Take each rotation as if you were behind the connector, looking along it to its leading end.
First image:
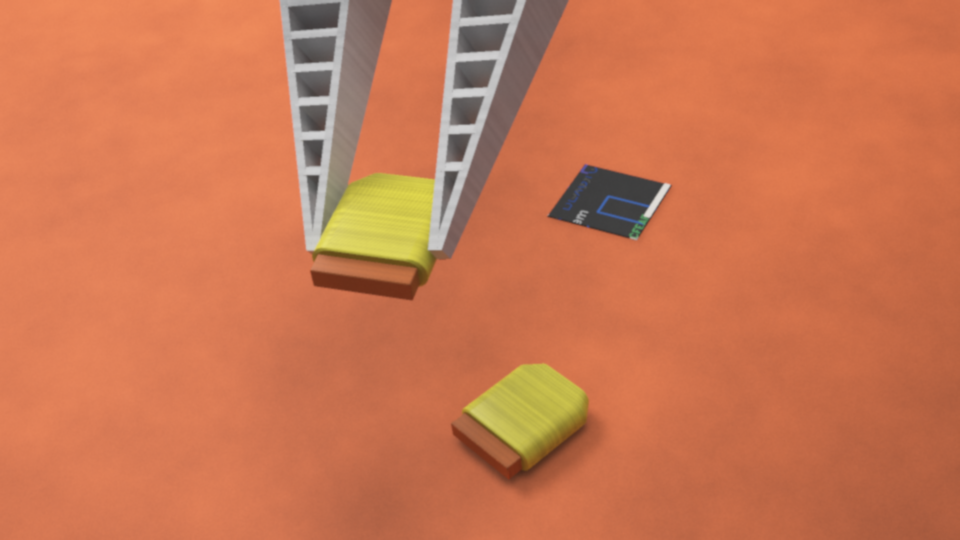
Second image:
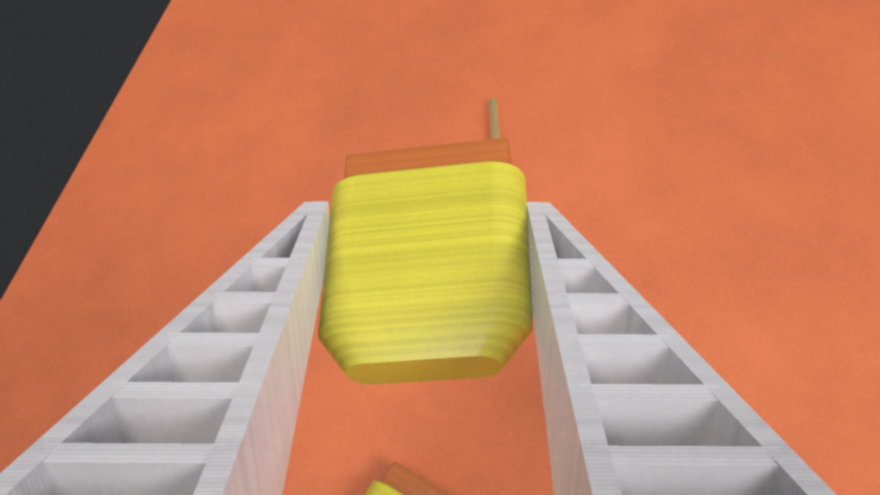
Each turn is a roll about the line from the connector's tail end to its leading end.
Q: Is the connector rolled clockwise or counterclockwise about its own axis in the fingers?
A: counterclockwise
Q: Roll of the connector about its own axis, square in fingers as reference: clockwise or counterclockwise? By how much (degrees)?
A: 10° counterclockwise
